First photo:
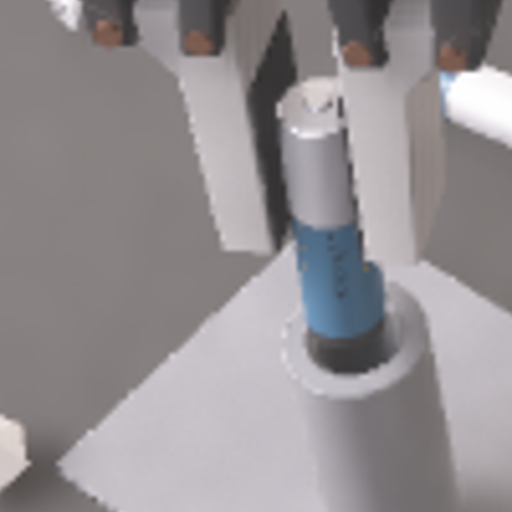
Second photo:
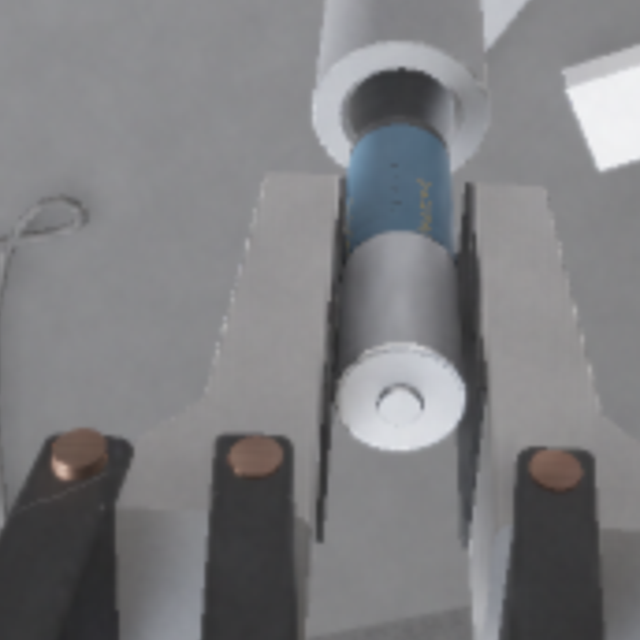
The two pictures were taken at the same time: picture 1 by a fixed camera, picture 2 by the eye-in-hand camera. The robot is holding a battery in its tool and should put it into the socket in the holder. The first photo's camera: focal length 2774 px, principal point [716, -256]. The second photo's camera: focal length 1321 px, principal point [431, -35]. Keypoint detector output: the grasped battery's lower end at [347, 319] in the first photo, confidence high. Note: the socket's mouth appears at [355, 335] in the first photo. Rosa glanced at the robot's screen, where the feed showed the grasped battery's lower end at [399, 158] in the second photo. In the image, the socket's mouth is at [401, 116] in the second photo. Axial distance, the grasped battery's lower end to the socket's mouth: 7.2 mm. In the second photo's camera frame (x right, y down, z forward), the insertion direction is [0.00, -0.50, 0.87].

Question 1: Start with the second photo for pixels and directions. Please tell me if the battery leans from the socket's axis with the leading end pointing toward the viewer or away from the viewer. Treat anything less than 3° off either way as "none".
Away
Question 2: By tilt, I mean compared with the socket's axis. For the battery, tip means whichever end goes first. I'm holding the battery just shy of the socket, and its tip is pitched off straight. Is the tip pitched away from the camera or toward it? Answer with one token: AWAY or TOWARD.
AWAY
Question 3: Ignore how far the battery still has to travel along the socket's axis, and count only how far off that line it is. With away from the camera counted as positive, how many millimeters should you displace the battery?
-2 mm
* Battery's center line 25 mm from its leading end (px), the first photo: [333, 215]
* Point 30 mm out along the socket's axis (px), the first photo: [331, 228]
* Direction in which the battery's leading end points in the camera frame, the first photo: [0.02, 0.83, 0.56]
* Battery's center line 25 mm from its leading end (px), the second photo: [399, 262]
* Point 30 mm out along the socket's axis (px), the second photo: [397, 259]
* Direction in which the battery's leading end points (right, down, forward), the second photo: [-0.02, -0.38, 0.92]
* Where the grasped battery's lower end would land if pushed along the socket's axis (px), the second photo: [400, 127]
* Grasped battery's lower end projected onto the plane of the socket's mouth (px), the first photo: [352, 344]
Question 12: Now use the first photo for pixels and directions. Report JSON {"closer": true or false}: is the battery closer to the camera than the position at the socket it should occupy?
{"closer": true}
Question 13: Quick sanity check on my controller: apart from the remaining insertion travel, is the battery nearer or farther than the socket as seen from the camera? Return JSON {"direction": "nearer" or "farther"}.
{"direction": "nearer"}
